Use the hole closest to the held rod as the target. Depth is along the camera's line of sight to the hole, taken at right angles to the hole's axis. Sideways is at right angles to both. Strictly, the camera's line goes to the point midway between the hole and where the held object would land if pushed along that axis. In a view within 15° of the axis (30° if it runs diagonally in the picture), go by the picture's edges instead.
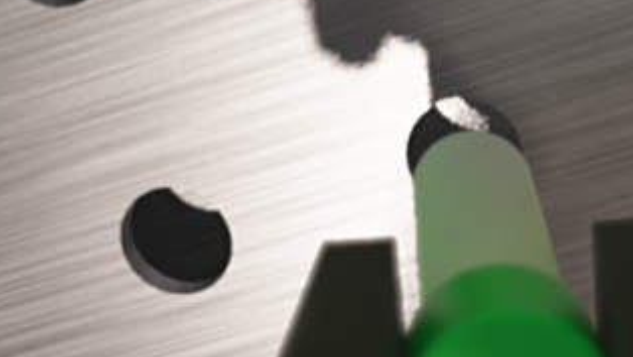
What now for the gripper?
Swing the held rod's back end 9 degrees left and 4 degrees away from the camera, pivoting on its leading end. Shift the held rod 2.1 mm left. Then guide it straight in.
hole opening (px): [463, 156]
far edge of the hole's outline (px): [443, 208]
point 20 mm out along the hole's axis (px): [440, 212]
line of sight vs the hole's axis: 18 degrees
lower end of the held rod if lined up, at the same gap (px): [455, 176]
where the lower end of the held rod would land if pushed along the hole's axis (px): [479, 166]
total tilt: 9 degrees
